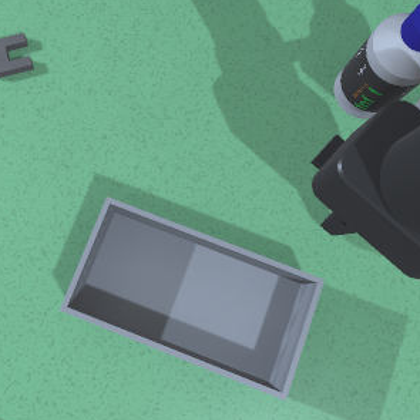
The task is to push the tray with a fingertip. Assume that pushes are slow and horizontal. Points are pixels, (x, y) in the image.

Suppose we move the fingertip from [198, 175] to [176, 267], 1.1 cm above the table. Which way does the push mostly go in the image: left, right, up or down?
down

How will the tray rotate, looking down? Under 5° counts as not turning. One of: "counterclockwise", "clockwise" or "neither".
counterclockwise
